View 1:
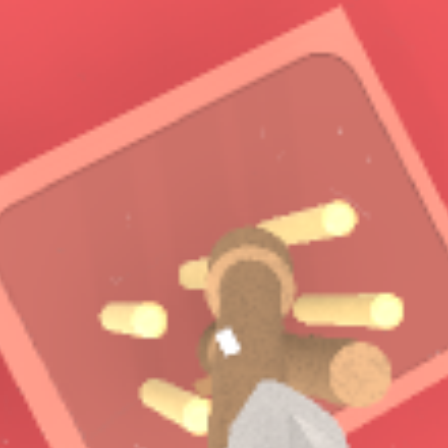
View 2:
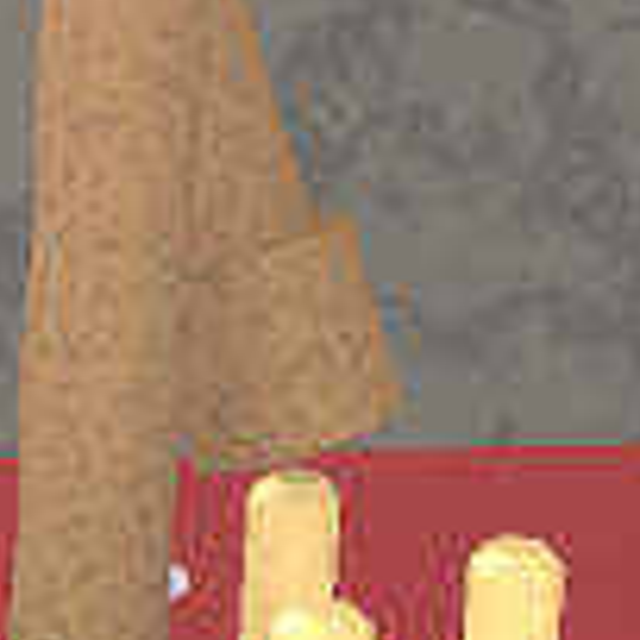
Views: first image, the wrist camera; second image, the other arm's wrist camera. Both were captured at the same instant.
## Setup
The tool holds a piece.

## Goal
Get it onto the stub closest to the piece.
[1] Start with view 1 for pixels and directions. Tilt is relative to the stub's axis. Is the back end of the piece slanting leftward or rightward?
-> It slants leftward.
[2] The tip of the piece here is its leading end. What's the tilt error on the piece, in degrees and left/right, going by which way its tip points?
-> 11° right
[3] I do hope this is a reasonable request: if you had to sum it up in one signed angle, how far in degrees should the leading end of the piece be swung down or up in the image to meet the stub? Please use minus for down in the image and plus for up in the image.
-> -17°
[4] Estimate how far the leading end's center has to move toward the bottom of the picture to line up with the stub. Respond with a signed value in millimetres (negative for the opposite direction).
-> 0.1
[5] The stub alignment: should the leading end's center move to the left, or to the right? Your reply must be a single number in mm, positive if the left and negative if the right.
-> -0.1
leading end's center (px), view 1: (250, 267)
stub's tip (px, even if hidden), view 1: (247, 268)
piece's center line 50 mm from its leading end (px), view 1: (249, 387)
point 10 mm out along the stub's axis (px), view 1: (261, 266)
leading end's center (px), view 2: (300, 438)
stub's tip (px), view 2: (296, 476)
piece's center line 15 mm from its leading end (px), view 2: (226, 188)
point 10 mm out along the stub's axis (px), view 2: (307, 307)
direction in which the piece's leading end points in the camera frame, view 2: [0.25, 0.95, 0.17]
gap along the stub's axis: 2.2 mm
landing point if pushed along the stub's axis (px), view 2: (298, 475)
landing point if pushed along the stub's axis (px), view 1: (247, 267)
